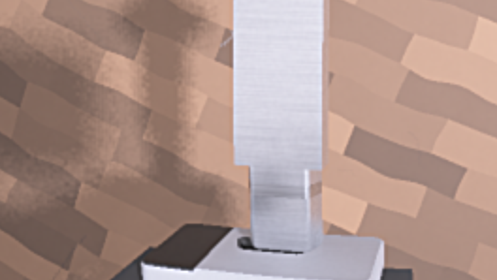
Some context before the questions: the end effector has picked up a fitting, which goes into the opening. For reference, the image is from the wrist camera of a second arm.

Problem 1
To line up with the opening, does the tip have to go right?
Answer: No

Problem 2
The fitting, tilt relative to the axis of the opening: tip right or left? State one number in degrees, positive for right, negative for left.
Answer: 0
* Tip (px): (284,245)
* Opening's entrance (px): (273,245)

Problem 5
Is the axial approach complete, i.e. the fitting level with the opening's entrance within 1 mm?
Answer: Yes
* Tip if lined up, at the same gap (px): (273,244)
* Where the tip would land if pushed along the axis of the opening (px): (284,246)
